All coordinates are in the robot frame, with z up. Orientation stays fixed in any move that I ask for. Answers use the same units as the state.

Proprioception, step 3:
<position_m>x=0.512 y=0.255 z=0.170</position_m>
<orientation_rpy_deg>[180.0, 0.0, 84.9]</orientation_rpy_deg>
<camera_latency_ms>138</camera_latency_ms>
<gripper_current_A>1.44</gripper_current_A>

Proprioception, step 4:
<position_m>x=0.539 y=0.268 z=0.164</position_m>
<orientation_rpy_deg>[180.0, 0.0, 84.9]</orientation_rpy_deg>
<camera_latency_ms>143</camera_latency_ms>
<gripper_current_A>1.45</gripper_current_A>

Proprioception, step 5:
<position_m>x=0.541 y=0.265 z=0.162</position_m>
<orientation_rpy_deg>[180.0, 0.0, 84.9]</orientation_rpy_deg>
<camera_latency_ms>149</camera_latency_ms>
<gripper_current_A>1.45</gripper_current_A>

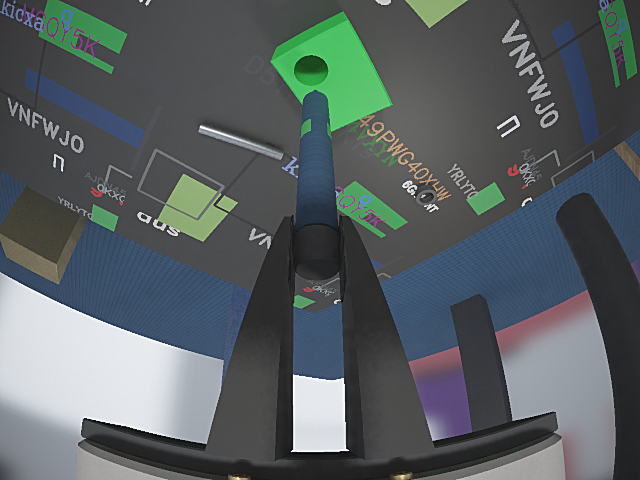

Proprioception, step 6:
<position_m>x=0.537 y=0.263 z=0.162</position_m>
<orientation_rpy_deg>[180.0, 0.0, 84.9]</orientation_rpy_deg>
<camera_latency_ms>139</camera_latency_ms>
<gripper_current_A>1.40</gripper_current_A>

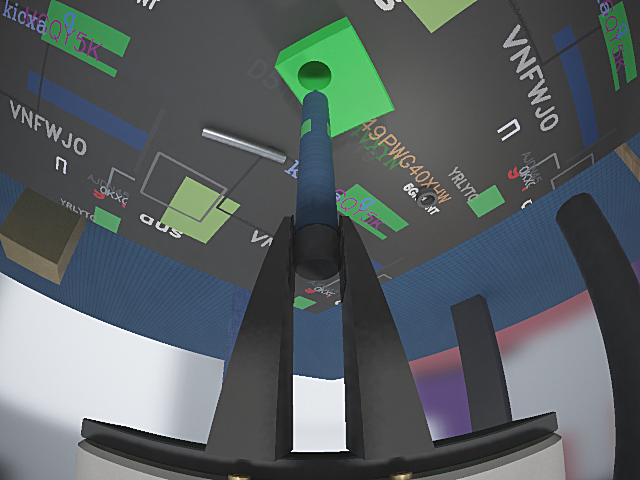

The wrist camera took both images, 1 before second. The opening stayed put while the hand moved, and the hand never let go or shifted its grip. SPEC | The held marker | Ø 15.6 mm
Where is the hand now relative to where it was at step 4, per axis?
x=-0.002 y=-0.005 z=-0.002
